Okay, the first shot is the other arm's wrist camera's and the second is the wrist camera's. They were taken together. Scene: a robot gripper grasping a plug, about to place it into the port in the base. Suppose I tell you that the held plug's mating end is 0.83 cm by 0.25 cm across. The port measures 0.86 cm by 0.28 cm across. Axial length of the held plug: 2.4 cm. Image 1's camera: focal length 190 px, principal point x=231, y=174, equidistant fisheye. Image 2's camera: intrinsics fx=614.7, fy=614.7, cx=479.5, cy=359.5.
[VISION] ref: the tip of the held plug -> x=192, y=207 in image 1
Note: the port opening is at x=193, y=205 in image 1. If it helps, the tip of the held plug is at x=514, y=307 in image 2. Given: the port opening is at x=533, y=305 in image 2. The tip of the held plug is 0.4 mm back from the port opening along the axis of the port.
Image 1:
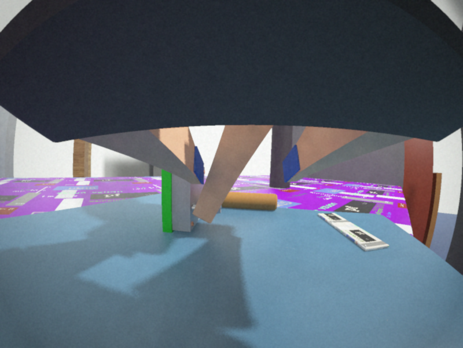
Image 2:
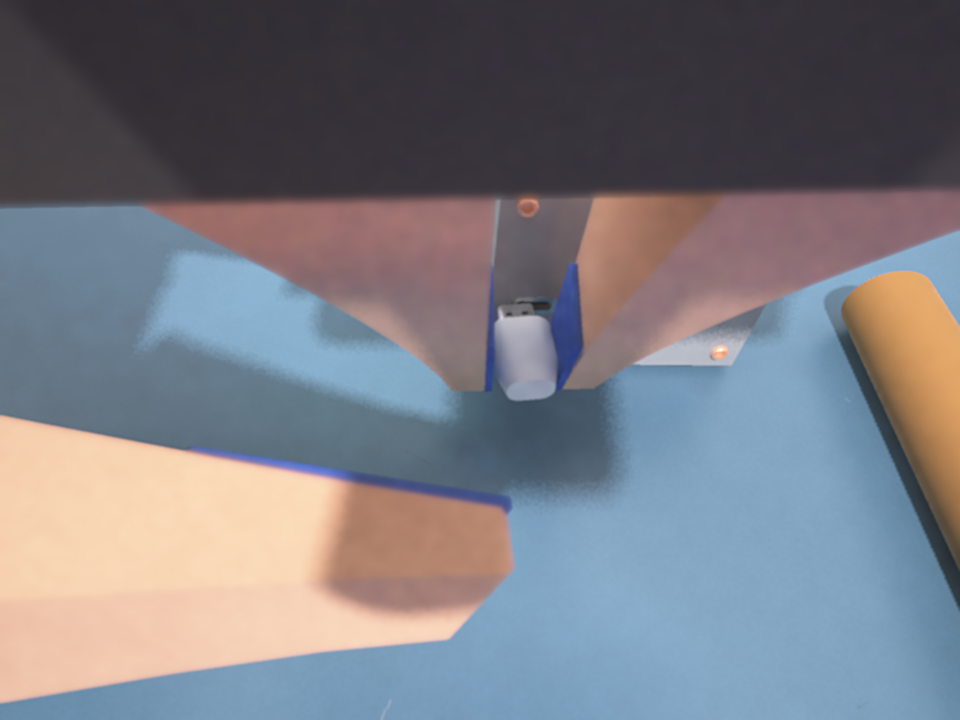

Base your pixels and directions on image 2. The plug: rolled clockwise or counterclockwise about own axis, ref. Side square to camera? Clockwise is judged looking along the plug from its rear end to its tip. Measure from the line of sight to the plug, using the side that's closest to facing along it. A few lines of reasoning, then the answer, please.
Across its tip, its midline runs from x=497, y=308 to x=532, y=306
Square to the camera, that would run from x=497, y=310 to x=532, y=303
So it's rolled about 10° clockwise
=> Clockwise
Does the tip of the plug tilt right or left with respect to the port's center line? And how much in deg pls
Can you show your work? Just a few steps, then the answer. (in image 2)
Tip at x=514, y=307
20 mm back along its center line: x=527, y=373
If it were straight, that would be at x=522, y=373
The difference has a component of 5.2 px right
At about 4.78 px/mm, that's 5.2 / 4.78 = 1.1 mm
Its rear end leans asin(1.1 / 20) = 3° that way, so its tip points left
=> Left, 3°
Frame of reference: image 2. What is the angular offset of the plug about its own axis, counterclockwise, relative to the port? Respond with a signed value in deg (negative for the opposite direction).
4
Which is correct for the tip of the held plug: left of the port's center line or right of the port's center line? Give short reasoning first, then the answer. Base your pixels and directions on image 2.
Tip at x=514, y=307, port at x=533, y=305
Gap along the axis ≈ 0.4 mm
Pushed straight in, it lands at x=514, y=306
Its miss has a component of 19.0 px left
Scale that way ≈ 4.33 px/mm
Offset = 19.0 / 4.33 = 4.4 mm
=> Left
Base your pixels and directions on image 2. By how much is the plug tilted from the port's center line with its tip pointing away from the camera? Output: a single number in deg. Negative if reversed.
-1
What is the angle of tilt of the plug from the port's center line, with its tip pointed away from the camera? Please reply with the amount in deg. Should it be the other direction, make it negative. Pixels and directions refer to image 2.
-1
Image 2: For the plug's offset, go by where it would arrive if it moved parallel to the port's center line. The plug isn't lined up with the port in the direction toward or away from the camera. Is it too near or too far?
Too near
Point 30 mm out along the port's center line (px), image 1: x=227, y=207
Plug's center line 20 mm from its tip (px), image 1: x=215, y=208
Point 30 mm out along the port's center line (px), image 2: x=549, y=409
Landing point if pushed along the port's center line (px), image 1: x=191, y=207
